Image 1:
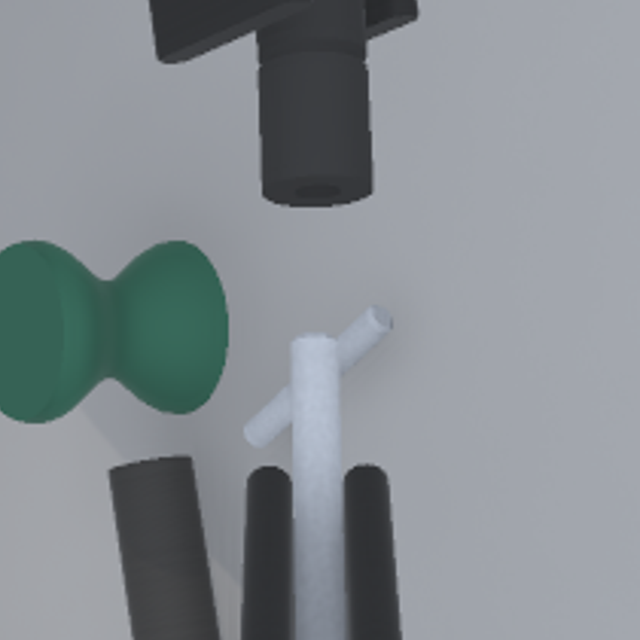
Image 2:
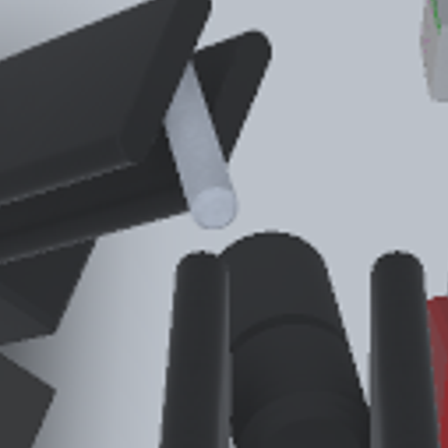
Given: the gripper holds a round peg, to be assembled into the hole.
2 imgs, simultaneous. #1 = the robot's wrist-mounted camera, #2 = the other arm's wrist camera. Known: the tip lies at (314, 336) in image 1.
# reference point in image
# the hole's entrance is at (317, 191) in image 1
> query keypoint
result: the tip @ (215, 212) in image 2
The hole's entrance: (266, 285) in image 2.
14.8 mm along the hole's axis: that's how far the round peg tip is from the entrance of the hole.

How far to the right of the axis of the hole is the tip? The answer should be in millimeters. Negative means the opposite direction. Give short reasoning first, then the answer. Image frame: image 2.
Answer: Tip at (215, 212), hole at (266, 285)
Gap along the axis ≈ 14.8 mm
Pushed straight in, it lands at (235, 302)
Its miss has a component of 33.6 px to the left
Scale that way ≈ 11.72 px/mm
Offset = 33.6 / 11.72 = 2.9 mm
Answer: -2.9

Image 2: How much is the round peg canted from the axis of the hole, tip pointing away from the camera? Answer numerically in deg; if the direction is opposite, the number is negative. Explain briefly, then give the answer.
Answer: Tip at (215, 212)
20 mm back along its center line: (184, 111)
If it were straight, that would be at (192, 107)
The difference has a component of 1.8 px further from the camera
At about 8.75 px/mm, that's 1.8 / 8.75 = 0.2 mm
Its back end leans asin(0.2 / 20) = 1° that way, so its tip points nearer to the camera
Answer: -1

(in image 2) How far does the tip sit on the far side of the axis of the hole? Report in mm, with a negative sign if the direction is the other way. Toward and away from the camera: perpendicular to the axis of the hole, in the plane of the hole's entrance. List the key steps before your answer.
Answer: Image 2: tip at (215, 212), hole at (266, 285)
Image 1: tip at (314, 336), hole at (317, 191)
Let g be the gap along the axis, d the offset away from image 2's camera, and s the offset to the right in image 2
s ≈ -2.9 mm
In image 2 it looks 7.6 mm out along the axis: 0.56 g - 0.83 d - 0.01 s = 7.6
In image 1 it looks 13.3 mm out along the axis: 0.96 g - 0.17 d + 0.23 s = 13.3
Solving: g = 14.7 mm, d = 0.8 mm
Answer: 0.8
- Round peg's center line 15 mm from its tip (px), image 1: (317, 497)
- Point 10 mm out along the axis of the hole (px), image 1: (322, 292)
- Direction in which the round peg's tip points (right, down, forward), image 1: [-0.02, -0.95, 0.32]
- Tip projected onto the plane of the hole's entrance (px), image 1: (308, 183)

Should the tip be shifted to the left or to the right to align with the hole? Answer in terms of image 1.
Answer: Right

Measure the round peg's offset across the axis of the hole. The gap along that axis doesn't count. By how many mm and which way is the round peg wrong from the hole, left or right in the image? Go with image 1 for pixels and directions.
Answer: 0.9 mm left

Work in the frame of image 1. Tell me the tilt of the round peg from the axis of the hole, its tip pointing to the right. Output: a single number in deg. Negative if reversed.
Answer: 1
